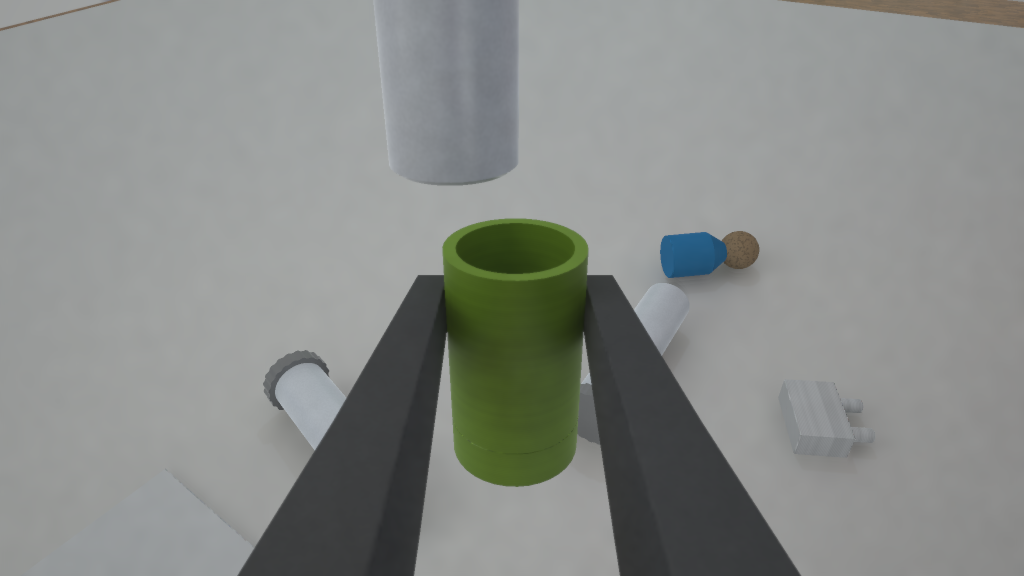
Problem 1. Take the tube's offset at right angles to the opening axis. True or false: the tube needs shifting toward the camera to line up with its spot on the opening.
False
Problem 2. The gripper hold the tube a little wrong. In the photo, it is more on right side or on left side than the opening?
Left side
